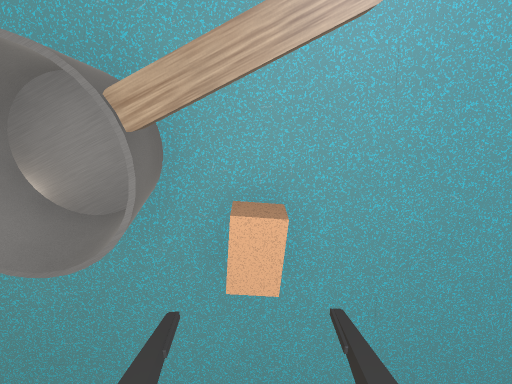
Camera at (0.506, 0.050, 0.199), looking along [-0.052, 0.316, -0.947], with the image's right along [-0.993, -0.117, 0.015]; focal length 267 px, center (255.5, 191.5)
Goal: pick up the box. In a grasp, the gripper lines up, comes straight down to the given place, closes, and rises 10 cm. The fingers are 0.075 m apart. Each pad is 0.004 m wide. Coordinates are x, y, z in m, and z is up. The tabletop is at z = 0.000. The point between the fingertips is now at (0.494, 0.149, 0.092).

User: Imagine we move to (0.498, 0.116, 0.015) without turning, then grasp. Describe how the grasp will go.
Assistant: The fingers miss it, and close on air.

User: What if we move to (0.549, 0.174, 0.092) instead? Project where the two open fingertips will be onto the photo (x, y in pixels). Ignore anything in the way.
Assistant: (69, 343) and (215, 340)

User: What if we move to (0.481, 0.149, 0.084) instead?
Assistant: (207, 304) and (347, 301)

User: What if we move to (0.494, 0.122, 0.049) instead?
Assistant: (198, 226) and (319, 224)

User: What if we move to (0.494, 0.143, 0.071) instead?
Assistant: (189, 277) and (321, 275)
